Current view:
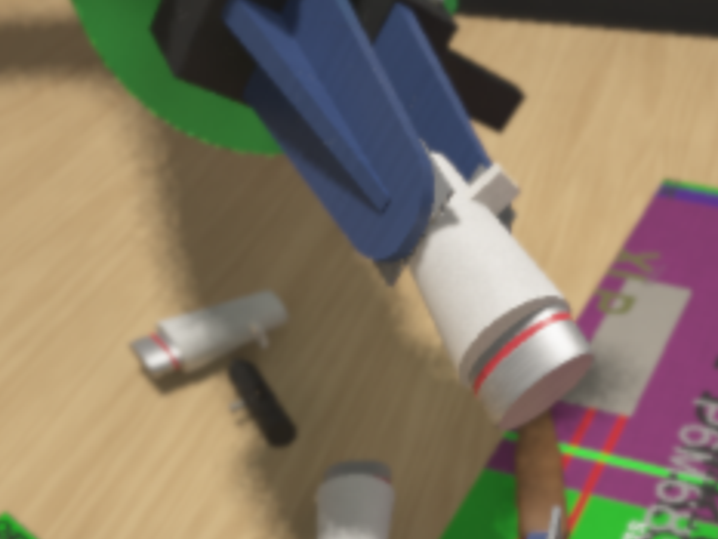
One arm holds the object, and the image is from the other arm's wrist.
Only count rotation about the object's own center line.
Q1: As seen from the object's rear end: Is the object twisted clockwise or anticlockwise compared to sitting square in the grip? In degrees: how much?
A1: anticlockwise, 17°
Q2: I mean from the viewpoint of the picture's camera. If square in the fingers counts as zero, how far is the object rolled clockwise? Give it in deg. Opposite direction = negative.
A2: 17
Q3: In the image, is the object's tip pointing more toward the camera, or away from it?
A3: toward
